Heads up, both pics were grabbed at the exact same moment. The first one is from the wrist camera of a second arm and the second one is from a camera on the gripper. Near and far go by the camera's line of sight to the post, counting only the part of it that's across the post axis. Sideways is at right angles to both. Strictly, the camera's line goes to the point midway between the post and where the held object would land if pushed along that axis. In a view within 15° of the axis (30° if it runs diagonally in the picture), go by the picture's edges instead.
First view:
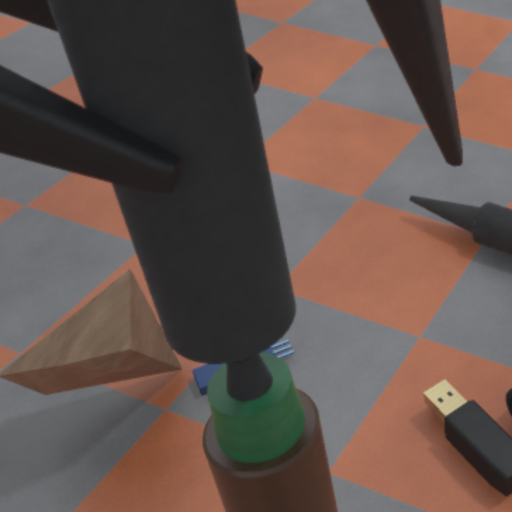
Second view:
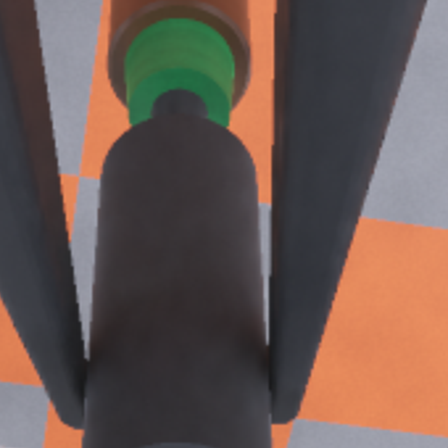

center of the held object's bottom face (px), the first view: (231, 317)
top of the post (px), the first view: (241, 352)
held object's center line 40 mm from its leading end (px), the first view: (162, 62)
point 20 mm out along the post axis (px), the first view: (213, 249)
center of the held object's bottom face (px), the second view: (178, 182)
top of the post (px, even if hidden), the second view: (179, 146)
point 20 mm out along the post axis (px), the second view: (178, 248)
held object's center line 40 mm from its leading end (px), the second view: (177, 419)
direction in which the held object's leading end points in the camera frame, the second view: [-0.02, -0.70, 0.71]
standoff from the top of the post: 7.3 mm
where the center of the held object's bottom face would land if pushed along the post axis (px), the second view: (179, 146)
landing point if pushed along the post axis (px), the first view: (241, 352)
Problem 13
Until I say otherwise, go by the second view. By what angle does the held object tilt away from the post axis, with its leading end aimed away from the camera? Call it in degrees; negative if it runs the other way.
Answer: 0
